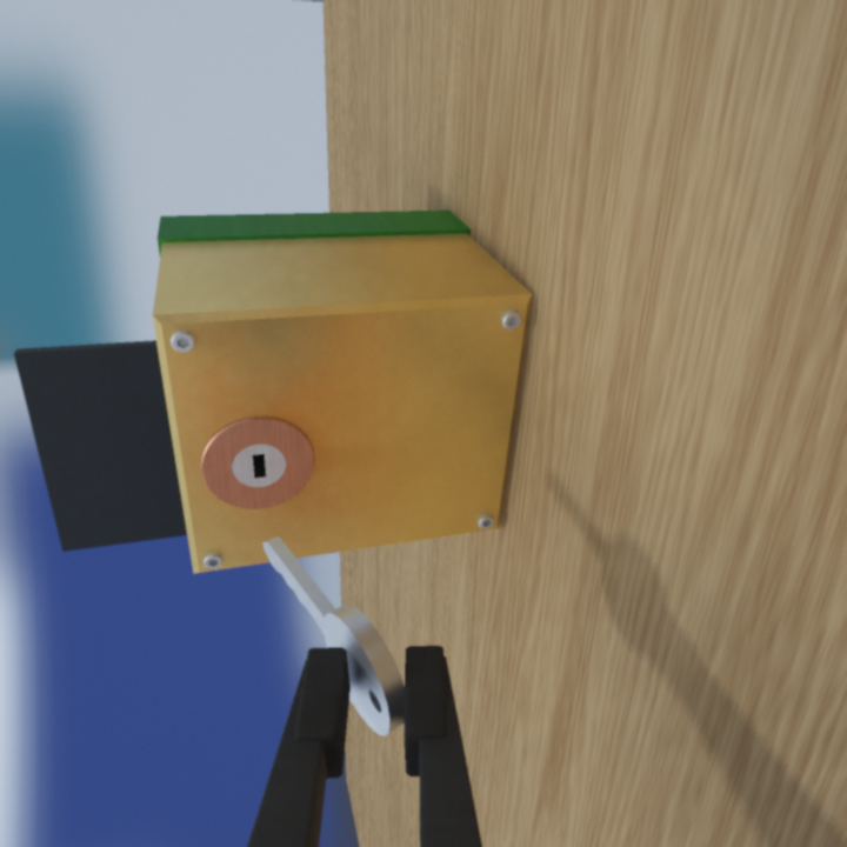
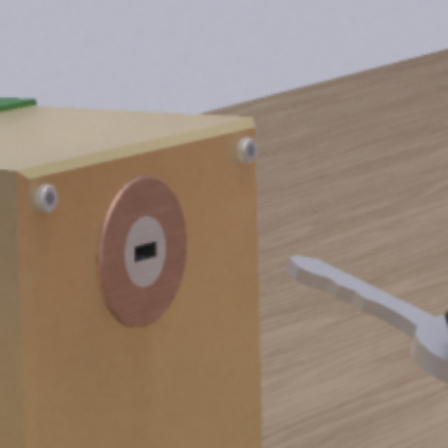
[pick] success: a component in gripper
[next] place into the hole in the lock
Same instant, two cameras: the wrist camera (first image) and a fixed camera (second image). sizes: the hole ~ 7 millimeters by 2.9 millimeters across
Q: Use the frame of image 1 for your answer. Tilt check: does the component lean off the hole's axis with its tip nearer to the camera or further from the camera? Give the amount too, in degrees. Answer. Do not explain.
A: Nearer, 1°
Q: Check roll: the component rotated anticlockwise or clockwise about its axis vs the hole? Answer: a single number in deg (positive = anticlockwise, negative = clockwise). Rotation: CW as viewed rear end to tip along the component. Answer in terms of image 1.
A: 4
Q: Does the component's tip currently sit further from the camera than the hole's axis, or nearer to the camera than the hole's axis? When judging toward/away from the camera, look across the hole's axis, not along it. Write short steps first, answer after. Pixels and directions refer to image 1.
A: Image 1: tip at [269, 543], hole at [259, 466]
Image 2: tip at [291, 263], hole at [145, 251]
Let g be the gap along the axis, d the offset away from image 1's camera, and s the offset to the right in image 1
s ≈ 0.0 mm
In image 1 it looks 16.3 mm out along the axis: 0.57 g + 0.82 d = 16.3
In image 2 it looks 24.9 mm out along the axis: 0.83 g - 0.54 d + 0.13 s = 24.9
Solving: g = 29.6 mm, d = -0.7 mm
Answer: Nearer
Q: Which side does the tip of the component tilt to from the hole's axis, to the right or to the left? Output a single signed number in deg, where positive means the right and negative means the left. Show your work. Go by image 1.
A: Tip at [269, 543]
30 mm back along its center line: [341, 638]
If it were straight, that would be at [283, 657]
The difference has a component of 59.6 px to the right
At about 5.78 px/mm, that's 59.6 / 5.78 = 10.3 mm
Its rear end leans asin(10.3 / 30) = 20° that way, so its tip points to the left
Answer: -20
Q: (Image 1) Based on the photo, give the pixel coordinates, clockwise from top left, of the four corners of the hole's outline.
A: [252, 454], [264, 453], [266, 476], [254, 478]
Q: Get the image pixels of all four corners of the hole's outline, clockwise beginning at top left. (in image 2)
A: [133, 246], [156, 240], [156, 256], [134, 262]
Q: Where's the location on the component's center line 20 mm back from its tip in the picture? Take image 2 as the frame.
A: [388, 311]
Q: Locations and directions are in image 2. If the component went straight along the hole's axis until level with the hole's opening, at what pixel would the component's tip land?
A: [147, 250]
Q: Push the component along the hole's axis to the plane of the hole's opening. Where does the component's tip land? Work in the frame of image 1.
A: [259, 463]
